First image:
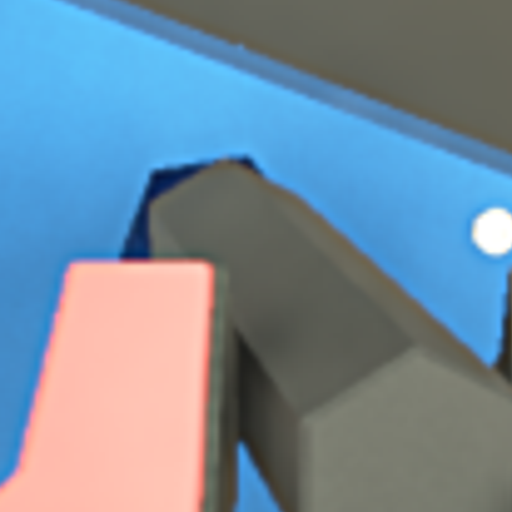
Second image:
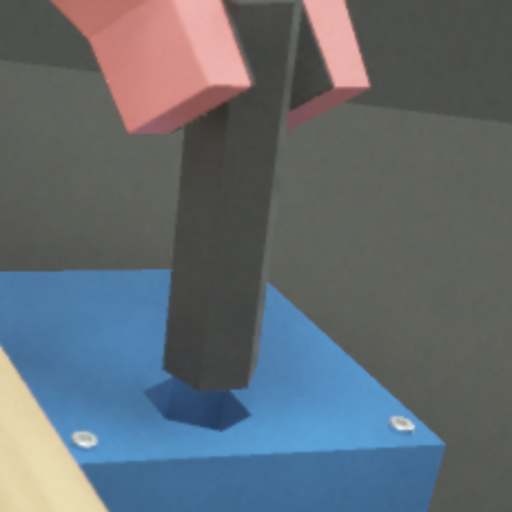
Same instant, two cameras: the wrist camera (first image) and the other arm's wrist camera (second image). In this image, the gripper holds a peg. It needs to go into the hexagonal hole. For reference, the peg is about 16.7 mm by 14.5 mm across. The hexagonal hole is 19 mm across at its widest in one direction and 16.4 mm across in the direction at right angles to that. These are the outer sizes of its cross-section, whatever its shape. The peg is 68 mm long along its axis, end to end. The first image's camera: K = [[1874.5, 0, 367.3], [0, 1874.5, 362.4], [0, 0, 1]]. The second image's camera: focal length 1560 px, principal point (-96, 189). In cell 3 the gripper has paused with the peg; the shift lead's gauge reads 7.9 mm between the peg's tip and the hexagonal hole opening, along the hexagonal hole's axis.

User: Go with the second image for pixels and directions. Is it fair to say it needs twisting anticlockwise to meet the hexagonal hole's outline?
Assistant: No
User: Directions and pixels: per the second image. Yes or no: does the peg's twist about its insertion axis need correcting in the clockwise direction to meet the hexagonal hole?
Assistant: Yes
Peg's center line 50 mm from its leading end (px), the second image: (239, 93)
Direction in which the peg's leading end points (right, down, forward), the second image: [-0.01, 0.90, 0.44]
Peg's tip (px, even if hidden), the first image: (226, 242)
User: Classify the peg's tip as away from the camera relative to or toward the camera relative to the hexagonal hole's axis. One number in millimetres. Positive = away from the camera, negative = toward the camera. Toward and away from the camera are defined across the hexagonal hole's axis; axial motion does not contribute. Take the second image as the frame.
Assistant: -2
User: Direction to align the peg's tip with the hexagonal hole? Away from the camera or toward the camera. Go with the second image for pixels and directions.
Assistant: Away
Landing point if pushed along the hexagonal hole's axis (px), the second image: (201, 409)
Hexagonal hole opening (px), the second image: (197, 403)
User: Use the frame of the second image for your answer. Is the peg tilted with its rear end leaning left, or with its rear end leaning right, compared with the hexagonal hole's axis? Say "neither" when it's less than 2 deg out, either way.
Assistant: Left
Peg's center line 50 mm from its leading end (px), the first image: (350, 394)
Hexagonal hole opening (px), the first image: (213, 243)
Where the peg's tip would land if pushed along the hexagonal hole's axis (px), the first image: (222, 225)
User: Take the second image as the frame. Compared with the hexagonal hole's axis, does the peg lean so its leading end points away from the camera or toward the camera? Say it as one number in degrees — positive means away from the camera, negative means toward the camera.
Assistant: 5.9
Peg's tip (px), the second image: (209, 368)
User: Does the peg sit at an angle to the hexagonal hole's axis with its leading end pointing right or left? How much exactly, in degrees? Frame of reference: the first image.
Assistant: Left, 7.5 deg
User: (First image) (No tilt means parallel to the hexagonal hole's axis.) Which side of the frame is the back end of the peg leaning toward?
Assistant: Right
